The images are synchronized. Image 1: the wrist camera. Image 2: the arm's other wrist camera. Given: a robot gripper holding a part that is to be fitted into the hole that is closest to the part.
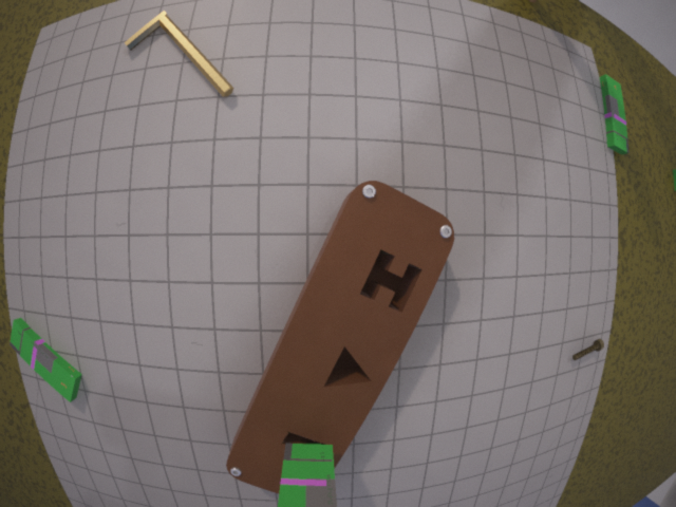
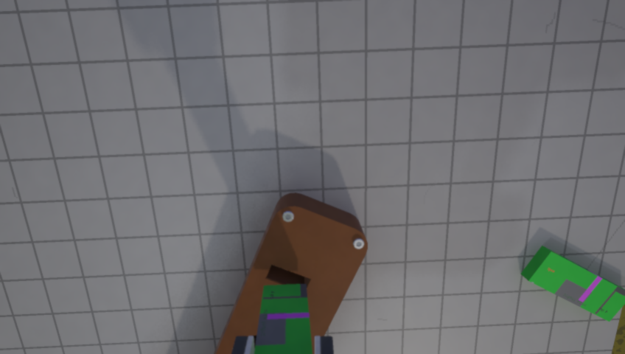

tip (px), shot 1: (309, 450)
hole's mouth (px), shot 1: (306, 445)
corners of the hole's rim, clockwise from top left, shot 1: (288, 432), (330, 446), (323, 457), (282, 444)
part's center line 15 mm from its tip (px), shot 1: (308, 475)
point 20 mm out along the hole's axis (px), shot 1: (307, 476)
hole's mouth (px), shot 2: (288, 278)
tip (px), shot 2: (285, 291)
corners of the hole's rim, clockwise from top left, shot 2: (271, 265), (310, 279), (304, 291), (265, 277)
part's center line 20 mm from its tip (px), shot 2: (284, 320)
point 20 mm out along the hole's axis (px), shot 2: (285, 306)
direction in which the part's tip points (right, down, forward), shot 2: [-0.07, -0.21, 0.97]
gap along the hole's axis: 6 mm
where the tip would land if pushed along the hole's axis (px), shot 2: (286, 283)
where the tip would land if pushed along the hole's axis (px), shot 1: (308, 441)
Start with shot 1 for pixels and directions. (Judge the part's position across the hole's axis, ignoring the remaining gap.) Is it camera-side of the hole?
Yes.
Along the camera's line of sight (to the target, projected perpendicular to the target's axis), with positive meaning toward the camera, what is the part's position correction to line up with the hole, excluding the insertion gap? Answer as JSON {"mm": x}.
{"mm": -2}
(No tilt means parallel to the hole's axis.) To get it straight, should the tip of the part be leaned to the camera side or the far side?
Lean it 3° to the far side.
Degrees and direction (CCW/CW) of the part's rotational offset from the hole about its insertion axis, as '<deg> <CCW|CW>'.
23 CCW
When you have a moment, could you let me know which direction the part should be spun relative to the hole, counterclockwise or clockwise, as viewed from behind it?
Clockwise
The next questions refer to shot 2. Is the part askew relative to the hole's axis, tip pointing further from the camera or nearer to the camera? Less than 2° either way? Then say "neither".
further
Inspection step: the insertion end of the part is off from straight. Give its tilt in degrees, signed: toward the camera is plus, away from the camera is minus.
-3°
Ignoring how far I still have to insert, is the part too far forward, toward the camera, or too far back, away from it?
It's too far back.
